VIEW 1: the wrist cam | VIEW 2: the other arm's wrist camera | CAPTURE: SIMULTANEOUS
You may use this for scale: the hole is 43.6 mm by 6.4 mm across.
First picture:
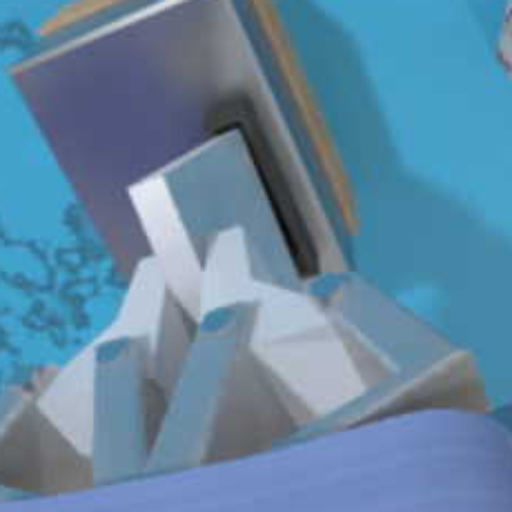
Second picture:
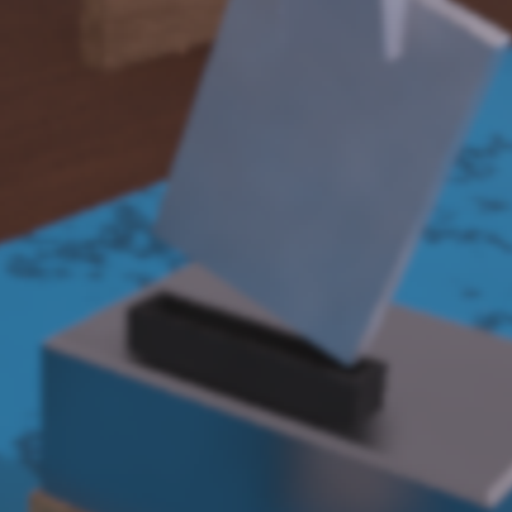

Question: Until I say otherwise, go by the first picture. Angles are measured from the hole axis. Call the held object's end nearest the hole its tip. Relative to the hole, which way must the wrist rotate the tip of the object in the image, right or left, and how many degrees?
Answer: Left, 8 degrees
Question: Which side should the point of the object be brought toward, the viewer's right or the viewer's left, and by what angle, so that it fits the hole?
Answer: The viewer's left, 8°
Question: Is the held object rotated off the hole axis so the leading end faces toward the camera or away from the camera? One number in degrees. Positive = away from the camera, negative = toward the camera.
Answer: 16
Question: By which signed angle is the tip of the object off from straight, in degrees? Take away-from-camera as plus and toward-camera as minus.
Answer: +16°
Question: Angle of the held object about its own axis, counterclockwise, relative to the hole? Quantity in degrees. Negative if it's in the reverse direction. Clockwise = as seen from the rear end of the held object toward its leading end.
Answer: 1
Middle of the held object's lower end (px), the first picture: (262, 221)
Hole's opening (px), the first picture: (263, 204)
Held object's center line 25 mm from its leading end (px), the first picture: (242, 249)
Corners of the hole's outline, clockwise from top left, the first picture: (213, 130), (239, 120), (309, 271), (284, 279)
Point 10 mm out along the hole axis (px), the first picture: (261, 225)
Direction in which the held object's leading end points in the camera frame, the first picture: [0.24, -0.09, 0.97]
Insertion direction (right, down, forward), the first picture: [0.12, -0.38, 0.92]
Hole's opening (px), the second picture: (254, 333)
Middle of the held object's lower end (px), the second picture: (256, 292)
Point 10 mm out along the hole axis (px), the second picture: (258, 280)
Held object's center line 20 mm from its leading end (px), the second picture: (294, 197)
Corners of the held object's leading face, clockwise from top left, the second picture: (150, 233), (169, 223), (365, 353), (349, 366)
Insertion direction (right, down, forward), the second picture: [-0.06, 0.89, 0.45]
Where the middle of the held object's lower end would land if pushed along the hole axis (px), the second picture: (253, 332)
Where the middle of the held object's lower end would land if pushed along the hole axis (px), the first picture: (263, 204)
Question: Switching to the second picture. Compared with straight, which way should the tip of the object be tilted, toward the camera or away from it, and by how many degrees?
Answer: Toward the camera, 10°
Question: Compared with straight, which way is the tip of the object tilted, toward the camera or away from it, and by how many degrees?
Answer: Away from the camera, 10°
